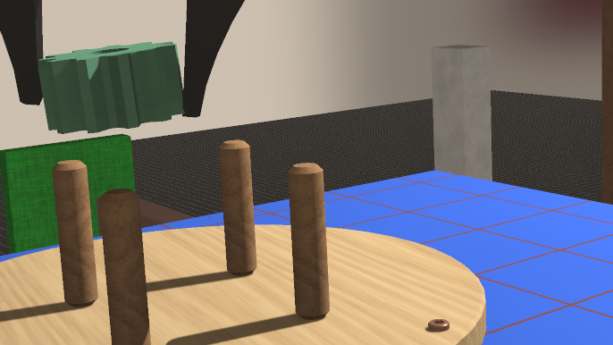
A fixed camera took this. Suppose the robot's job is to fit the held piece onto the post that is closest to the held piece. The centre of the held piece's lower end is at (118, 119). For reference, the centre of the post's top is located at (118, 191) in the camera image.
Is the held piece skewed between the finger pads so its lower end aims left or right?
right

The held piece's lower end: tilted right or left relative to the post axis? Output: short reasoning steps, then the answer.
Lower end at (118, 119)
10 mm back along its center line: (112, 80)
If it were straight, that would be at (115, 79)
The difference has a component of 2.9 px left
At about 4.18 px/mm, that's 2.9 / 4.18 = 0.7 mm
Its back end leans asin(0.7 / 10) = 4° that way, so its lower end points right
So: right

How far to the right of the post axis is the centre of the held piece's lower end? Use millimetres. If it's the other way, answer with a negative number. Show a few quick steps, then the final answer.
Lower end at (118, 119), post at (118, 191)
Gap along the axis ≈ 14.9 mm
Pushed straight on, it lands at (123, 178)
Its miss has a component of 5.9 px right
Scale that way ≈ 4.24 px/mm
Offset = 5.9 / 4.24 = 1.4 mm
So: 1.4

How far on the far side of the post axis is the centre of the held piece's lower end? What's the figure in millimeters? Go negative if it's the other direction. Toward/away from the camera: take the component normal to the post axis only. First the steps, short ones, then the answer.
Lower end at (118, 119), post at (118, 191)
Gap along the axis ≈ 14.9 mm
Pushed straight on, it lands at (123, 178)
Its miss has a component of 12.4 px to the far side
Scale that way ≈ 0.78 px/mm
Offset = 12.4 / 0.78 = 15.9 mm
So: 15.9

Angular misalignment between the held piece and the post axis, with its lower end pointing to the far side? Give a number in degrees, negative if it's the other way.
1

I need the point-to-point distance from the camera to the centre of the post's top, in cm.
24.8 cm

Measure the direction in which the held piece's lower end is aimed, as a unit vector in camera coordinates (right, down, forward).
[0.10, 0.97, 0.21]

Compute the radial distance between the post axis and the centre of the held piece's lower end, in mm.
16.0
